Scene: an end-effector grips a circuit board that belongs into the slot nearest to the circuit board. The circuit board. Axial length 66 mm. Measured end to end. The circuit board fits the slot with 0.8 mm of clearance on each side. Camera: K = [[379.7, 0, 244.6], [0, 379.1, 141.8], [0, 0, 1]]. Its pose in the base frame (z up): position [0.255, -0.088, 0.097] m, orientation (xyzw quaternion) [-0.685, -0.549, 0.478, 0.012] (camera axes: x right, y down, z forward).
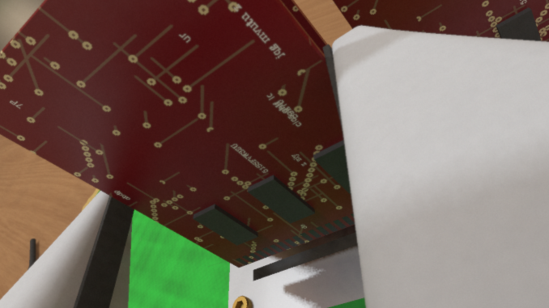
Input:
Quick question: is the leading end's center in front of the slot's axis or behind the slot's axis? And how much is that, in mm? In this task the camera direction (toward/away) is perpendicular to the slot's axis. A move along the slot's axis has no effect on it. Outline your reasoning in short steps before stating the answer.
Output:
Leading end at (322, 233), slot at (330, 247)
Gap along the axis ≈ 11.1 mm
Pushed straight in, it lands at (347, 253)
Its miss has a component of 17.1 px toward the viewer
Scale that way ≈ 3.61 px/mm
Offset = 17.1 / 3.61 = 4.7 mm
Answer: 4.7 mm in front
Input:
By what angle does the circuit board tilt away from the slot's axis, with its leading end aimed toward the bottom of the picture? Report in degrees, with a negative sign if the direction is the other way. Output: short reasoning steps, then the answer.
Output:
Leading end at (322, 233)
50 mm back along its center line: (138, 90)
If it were straight, that would be at (137, 91)
The difference has a component of 1.2 px toward the top of the picture
At about 6.96 px/mm, that's 1.2 / 6.96 = 0.2 mm
Its back end leans asin(0.2 / 50) = 0° that way
Answer: 0
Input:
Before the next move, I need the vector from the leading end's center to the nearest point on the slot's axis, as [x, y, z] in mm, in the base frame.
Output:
[-2.6, -4.2, 0.0]
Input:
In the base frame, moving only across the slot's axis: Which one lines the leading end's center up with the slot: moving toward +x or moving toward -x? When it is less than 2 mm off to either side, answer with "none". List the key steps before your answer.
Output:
Move toward the bottom of the picture ≈ 1.3 mm, along [0.68, -0.74, 0.00]
Move away from the viewer ≈ 4.7 mm, along [-0.74, -0.68, 0.00]
x: 1.3 × 0.68 + 4.7 × -0.74 = -2.6 mm
Answer: -x
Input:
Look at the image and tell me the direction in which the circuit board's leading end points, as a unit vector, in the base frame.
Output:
[0.00, 0.00, -1.00]
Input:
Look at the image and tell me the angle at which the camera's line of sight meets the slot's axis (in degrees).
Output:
38
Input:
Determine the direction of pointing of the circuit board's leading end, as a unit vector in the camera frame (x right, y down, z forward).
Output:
[0.64, 0.54, 0.54]
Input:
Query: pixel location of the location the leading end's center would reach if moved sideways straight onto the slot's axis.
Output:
(305, 228)
